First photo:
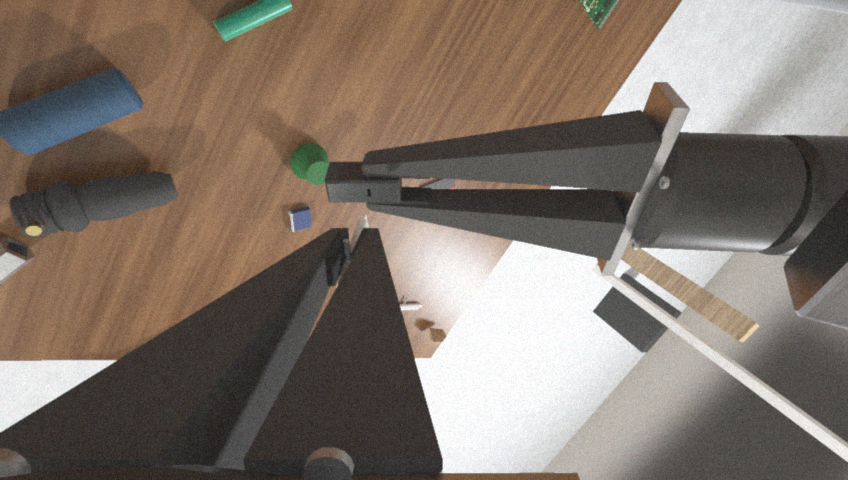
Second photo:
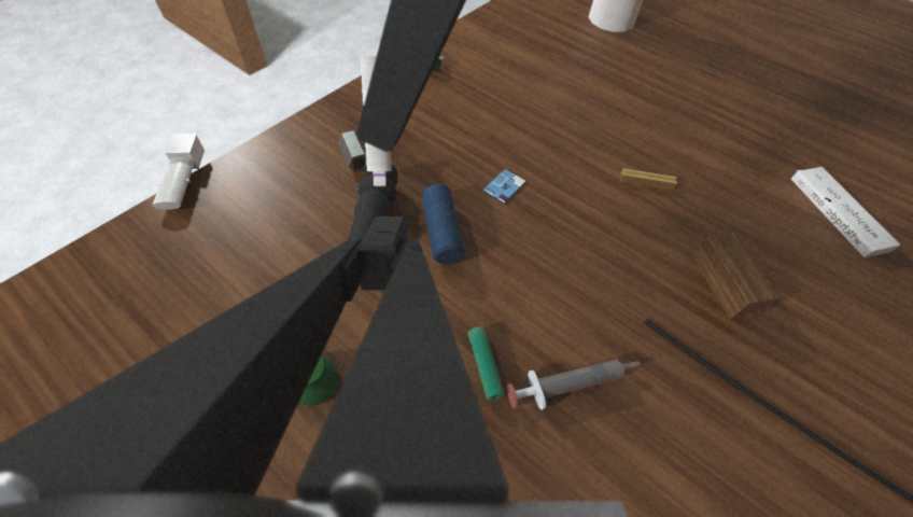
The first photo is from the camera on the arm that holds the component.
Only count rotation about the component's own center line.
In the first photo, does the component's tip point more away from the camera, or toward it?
Away

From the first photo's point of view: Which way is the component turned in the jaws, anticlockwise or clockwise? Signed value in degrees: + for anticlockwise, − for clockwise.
0
